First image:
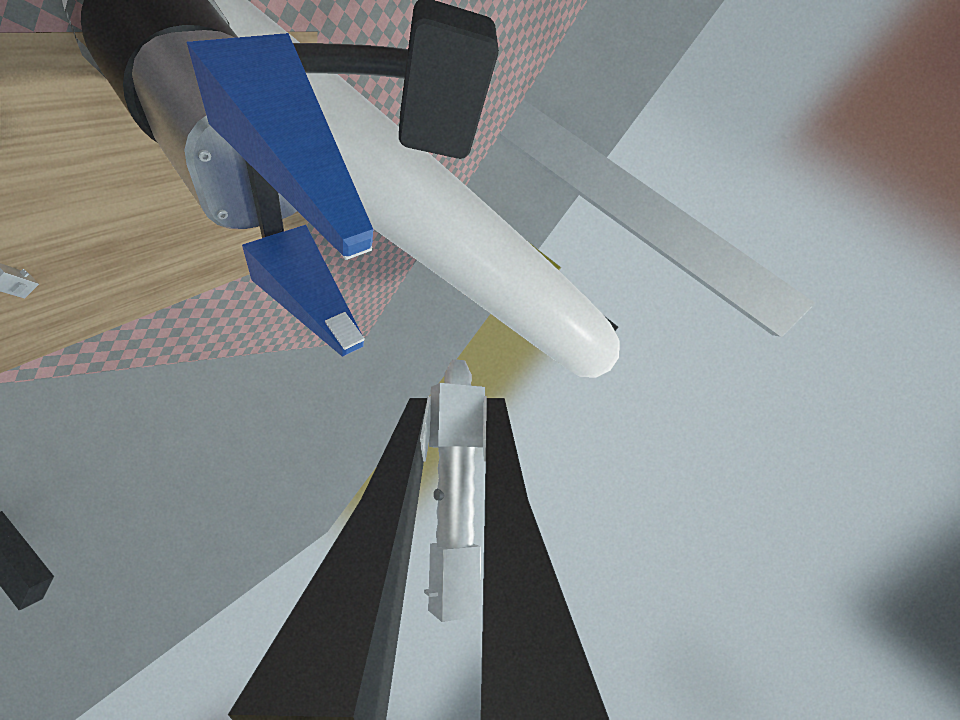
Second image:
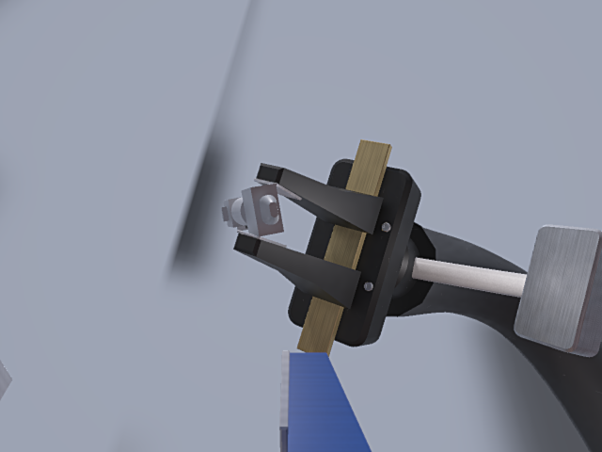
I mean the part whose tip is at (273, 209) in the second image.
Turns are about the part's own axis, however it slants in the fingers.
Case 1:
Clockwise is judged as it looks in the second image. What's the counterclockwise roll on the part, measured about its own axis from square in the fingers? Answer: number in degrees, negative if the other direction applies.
28
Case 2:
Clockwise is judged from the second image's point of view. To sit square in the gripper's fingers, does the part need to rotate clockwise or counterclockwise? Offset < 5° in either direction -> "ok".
Clockwise
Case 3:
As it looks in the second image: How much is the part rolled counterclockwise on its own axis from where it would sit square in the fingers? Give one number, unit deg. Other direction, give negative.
28
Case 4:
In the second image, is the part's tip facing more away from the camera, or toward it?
Toward
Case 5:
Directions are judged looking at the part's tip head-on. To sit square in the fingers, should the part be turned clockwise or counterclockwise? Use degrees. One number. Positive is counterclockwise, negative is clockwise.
-28
